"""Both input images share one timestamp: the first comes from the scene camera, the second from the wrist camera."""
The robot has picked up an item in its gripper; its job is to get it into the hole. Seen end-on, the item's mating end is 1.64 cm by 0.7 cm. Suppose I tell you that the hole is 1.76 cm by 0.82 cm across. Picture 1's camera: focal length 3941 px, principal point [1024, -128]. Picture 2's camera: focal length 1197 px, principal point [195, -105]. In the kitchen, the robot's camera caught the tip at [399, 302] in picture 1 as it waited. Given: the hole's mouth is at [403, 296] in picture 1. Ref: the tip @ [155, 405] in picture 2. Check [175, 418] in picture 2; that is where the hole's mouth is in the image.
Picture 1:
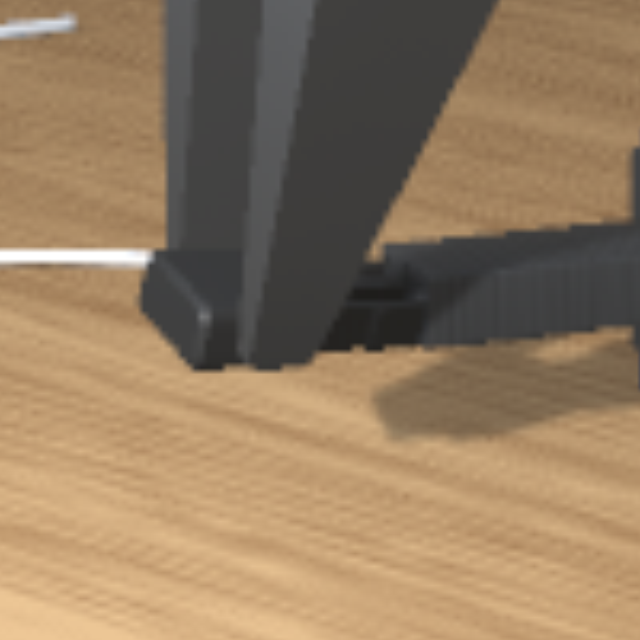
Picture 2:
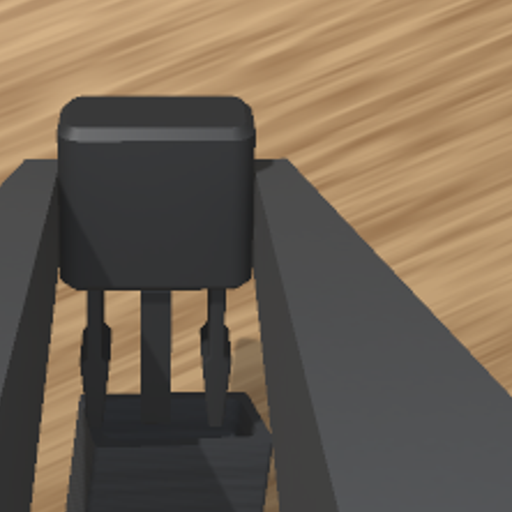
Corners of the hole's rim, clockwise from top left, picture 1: [382, 254], [424, 284], [424, 340], [382, 309]
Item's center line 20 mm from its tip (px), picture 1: [271, 306]
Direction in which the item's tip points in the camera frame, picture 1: [0.79, 0.04, 0.61]
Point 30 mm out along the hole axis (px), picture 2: [209, 159]
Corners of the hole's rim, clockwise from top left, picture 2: [91, 400], [239, 397], [260, 436], [105, 440]
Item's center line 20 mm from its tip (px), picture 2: [156, 244]
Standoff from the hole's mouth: 1.5 mm
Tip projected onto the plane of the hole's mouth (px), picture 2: [154, 418]
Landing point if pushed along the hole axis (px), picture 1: [409, 301]
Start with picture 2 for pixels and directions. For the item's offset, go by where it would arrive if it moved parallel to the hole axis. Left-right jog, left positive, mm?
-2.4 mm
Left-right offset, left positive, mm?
2.4 mm
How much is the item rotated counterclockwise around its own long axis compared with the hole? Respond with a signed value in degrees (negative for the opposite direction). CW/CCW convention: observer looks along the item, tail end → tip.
-13
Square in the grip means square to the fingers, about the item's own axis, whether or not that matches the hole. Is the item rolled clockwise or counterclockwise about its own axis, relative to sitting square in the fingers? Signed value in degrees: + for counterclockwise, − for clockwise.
0
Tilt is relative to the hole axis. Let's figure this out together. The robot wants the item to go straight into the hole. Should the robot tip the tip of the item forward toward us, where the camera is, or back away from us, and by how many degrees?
Forward toward us, 9 degrees.
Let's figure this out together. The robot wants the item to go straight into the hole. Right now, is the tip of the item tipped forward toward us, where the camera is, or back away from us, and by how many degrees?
Back away from us, 9 degrees.
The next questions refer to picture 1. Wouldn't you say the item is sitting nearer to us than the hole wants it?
Yes
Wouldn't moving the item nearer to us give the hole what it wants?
No
